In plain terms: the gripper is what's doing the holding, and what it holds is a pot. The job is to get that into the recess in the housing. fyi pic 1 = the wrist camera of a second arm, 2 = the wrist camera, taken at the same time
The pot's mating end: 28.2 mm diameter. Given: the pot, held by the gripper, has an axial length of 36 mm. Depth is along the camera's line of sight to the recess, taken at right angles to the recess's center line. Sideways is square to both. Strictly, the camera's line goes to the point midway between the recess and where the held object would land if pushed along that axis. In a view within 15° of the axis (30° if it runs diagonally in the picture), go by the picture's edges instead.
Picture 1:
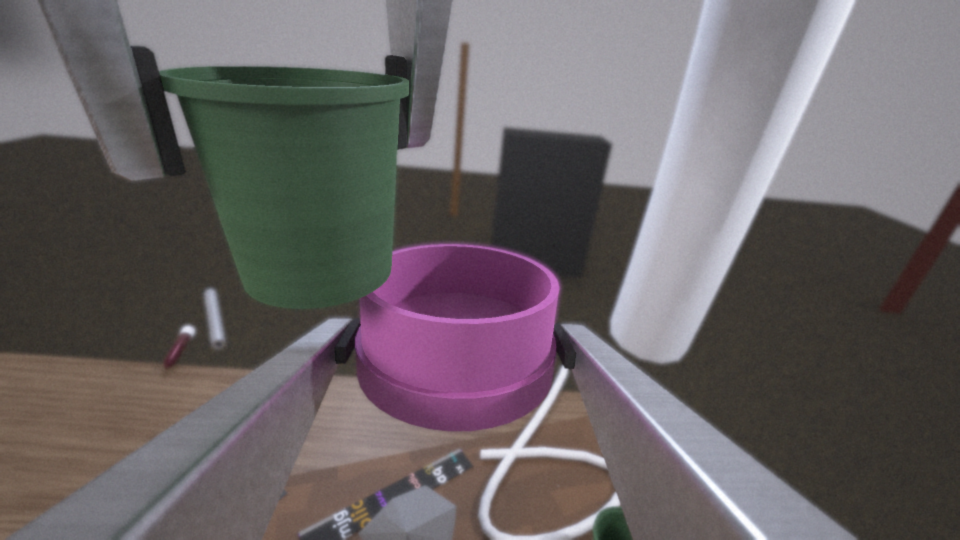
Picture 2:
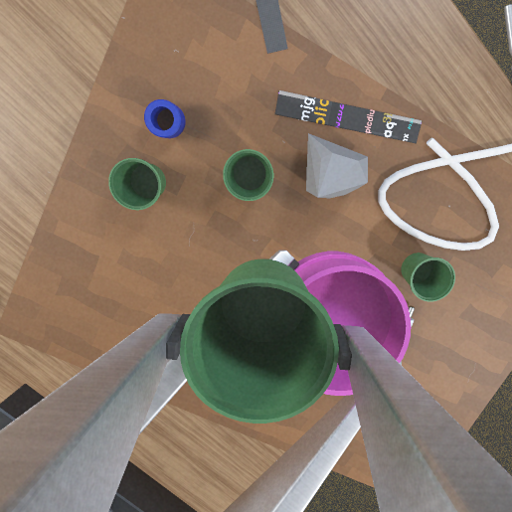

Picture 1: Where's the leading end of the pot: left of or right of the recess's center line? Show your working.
Leading end at [320, 270], recess at [460, 275]
Gap along the axis ≈ 4.2 mm
Pushed straight in, it lands at [322, 289]
Its miss has a component of 137.6 px left
Scale that way ≈ 4.64 px/mm
Offset = 137.6 / 4.64 = 29.7 mm
Answer: Left

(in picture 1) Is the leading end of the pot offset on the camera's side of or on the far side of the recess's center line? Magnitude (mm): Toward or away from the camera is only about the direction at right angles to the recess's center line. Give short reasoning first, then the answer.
Picture 1: leading end at [320, 270], recess at [460, 275]
Picture 2: leading end at [263, 302], recess at [345, 332]
Let g be the gap along the axis, d the offset away from picture 1's camera, and s the offset to the right in picture 1
s ≈ -29.6 mm
In picture 1 it looks -0.3 mm out along the axis: 0.92 g + 0.38 d + 0.06 s = -0.3
In picture 2 it looks -14.7 mm across the axis (right is positive): 0.95 d + 0.31 s = -14.7
Solving: g = 4.0 mm, d = -5.8 mm
Answer: Camera's side, 5.8 mm

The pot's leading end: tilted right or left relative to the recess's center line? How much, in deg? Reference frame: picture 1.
Right, 1 deg

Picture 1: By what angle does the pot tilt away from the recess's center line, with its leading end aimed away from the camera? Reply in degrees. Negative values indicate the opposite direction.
6

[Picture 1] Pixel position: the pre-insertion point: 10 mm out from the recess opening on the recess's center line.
[462, 234]

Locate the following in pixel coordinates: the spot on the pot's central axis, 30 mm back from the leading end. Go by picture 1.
[299, 113]

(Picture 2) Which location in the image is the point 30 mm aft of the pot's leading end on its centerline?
[260, 343]

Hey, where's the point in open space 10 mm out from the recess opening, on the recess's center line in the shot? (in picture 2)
[353, 342]

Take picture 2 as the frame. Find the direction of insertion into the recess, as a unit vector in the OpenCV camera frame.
[-0.12, -0.18, 0.98]

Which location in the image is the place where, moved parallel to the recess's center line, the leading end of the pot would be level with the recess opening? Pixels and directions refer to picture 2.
[263, 299]

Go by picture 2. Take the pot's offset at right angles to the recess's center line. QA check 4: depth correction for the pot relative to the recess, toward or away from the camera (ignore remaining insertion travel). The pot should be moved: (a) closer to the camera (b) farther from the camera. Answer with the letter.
b

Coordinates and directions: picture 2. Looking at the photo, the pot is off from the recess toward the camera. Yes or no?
Yes
